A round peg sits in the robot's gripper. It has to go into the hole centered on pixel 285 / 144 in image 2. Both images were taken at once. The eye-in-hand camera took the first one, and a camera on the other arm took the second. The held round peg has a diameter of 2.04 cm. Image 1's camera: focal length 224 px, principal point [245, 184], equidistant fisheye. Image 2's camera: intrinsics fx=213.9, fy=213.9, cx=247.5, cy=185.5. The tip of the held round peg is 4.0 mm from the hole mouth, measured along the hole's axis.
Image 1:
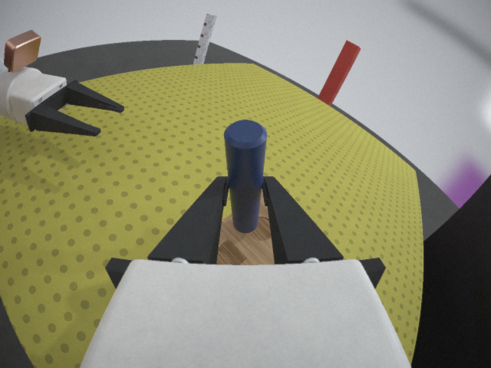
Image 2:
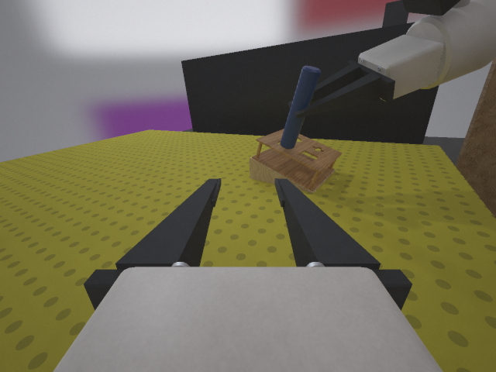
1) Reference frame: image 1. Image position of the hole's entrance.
[261, 228]

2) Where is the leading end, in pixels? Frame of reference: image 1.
[245, 222]

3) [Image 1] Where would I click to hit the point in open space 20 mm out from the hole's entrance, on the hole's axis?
[265, 218]

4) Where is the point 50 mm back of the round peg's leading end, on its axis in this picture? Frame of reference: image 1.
[245, 187]

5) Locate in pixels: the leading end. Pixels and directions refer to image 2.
[286, 145]

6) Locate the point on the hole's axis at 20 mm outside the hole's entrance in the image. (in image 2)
[289, 131]

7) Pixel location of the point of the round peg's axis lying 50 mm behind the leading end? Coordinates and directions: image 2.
[298, 110]

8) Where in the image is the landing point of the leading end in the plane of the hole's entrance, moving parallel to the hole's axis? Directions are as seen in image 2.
[286, 148]

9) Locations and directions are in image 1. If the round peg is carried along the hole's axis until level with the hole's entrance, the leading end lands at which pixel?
[245, 224]

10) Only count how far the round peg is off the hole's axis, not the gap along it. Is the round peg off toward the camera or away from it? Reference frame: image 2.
toward

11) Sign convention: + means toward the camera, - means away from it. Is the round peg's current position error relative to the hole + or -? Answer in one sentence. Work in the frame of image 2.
The error is +.

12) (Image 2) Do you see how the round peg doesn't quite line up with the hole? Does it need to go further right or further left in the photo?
It needs to go further left.

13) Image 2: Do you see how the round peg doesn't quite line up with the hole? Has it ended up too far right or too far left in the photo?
It's ended up too far right.

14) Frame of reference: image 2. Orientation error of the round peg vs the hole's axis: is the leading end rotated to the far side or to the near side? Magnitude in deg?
far side, 5°

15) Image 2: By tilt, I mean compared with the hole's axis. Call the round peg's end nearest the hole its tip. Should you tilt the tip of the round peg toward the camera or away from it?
toward
